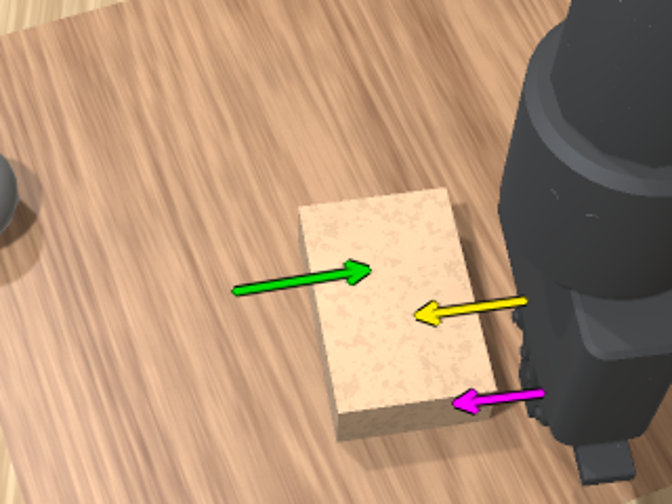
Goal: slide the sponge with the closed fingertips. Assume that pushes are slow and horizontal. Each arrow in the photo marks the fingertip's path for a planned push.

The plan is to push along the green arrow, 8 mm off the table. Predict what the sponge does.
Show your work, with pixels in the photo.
The push goes from (236, 291) to (366, 269).
In the photo, it goes mostly right.
The center of mass is at (392, 312). Projected to the push's height, it's at (391, 318).
The push's line passes above the center of mass.
Pushing right, above the center of mass, turns it clockwise.
Answer: It slides, and turns clockwise by about 20° (seen from above).
